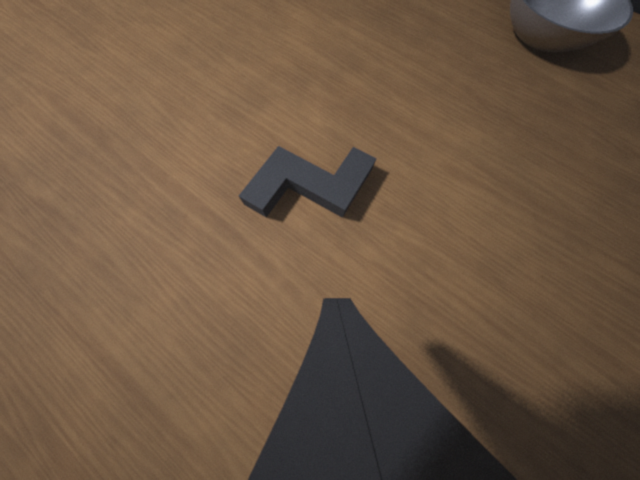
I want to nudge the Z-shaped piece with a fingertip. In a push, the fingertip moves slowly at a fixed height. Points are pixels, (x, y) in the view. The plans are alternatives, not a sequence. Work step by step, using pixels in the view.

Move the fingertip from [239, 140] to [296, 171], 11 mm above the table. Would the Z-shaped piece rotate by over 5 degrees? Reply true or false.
Center of mass: [310, 181]
Looking along the push, its line passes 2 mm left of the center of mass.
That leaves almost no lever to turn it.
Answer: false

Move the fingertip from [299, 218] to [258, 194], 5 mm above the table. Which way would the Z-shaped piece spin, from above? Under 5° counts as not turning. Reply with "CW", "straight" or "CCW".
Center of mass: [310, 181]
Looking along the push, its line passes 34 mm left of the center of mass.
Pushing on the left turns it clockwise.
Answer: CW

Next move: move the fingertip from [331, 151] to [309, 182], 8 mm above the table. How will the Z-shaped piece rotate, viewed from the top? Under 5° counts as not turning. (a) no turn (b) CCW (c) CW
Center of mass: [310, 181]
The line of the push goes through the center of mass.
That leaves almost no lever to turn it.
Answer: a
